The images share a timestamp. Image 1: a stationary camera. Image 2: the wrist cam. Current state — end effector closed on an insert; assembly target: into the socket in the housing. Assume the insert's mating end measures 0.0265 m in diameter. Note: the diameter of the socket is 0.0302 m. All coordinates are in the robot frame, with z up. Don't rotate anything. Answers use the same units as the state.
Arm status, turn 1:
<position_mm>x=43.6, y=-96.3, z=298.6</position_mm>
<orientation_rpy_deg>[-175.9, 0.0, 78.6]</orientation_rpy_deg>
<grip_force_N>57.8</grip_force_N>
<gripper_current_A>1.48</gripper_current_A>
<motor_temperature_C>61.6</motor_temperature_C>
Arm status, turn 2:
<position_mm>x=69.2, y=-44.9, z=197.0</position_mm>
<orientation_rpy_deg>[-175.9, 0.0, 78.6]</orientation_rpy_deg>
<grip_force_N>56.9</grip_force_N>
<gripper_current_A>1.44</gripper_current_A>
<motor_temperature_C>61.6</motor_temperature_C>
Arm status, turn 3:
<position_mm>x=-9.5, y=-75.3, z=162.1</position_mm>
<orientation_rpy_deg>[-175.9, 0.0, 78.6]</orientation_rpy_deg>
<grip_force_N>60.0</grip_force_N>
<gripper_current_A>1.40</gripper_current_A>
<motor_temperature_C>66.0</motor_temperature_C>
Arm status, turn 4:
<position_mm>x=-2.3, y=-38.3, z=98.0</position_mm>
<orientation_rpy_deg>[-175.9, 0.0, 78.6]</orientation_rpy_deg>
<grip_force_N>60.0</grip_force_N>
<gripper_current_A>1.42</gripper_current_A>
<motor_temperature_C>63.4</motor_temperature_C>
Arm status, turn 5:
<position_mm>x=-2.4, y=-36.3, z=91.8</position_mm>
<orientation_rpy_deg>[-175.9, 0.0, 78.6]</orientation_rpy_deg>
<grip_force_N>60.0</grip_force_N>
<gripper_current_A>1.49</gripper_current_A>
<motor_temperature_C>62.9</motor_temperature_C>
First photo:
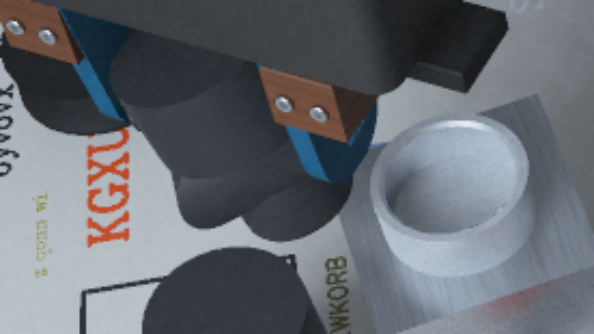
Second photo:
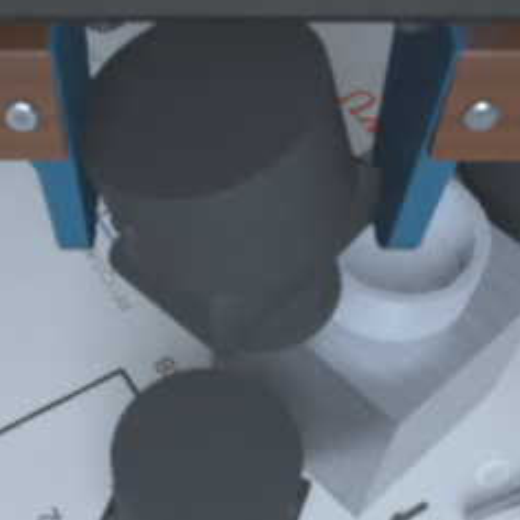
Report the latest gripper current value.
1.49 A
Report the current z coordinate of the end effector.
91.8 mm
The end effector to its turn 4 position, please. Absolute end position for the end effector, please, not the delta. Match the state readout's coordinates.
x=-2.3, y=-38.3, z=98.0
